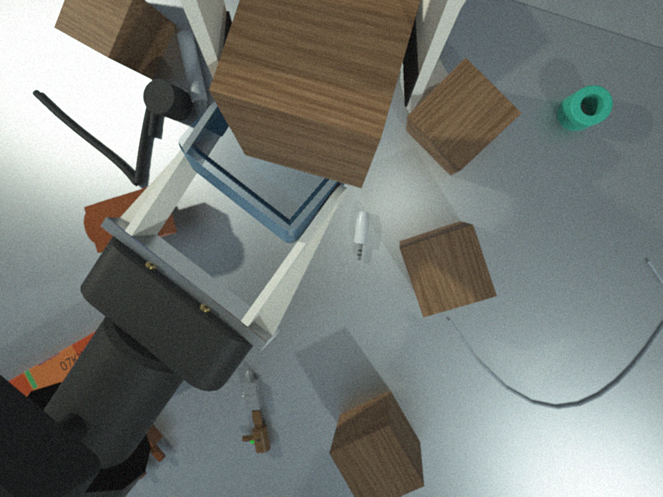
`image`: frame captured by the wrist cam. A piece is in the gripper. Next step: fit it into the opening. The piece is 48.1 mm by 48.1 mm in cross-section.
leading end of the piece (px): (320, 116)
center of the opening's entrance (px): (280, 134)
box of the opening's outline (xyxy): [190, 58, 366, 218]
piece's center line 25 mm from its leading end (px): (319, 85)
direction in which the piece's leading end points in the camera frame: [-0.02, 0.11, 0.99]
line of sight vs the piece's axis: 24 deg
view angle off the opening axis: 28 deg
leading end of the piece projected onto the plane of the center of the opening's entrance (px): (317, 140)
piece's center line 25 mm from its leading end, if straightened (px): (324, 77)
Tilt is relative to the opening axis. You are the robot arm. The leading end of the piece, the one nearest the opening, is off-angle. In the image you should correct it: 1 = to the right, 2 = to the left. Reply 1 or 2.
2
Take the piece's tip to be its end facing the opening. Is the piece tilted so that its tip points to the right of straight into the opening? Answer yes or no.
yes
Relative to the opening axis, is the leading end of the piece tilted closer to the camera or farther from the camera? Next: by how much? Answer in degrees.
7 deg farther
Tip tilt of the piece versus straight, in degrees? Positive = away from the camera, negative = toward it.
+7°
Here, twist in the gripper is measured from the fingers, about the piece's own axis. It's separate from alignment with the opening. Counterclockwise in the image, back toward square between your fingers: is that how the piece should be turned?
Yes
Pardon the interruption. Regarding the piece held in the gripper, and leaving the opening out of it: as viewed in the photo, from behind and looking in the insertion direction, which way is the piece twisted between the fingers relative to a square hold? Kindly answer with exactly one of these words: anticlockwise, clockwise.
clockwise
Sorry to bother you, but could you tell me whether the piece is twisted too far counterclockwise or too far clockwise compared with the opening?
Counterclockwise
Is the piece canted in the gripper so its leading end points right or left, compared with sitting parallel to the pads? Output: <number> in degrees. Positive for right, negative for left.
0
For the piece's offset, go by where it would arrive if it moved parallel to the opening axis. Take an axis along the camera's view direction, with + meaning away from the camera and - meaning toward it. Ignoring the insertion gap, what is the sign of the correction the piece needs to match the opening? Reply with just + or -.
+
